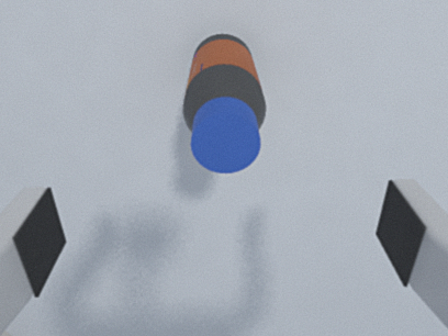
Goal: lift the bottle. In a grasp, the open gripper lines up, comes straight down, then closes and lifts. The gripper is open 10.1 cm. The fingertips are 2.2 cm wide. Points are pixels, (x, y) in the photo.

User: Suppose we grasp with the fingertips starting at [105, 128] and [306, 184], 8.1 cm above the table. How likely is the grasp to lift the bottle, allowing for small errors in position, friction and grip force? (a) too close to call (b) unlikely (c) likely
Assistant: b
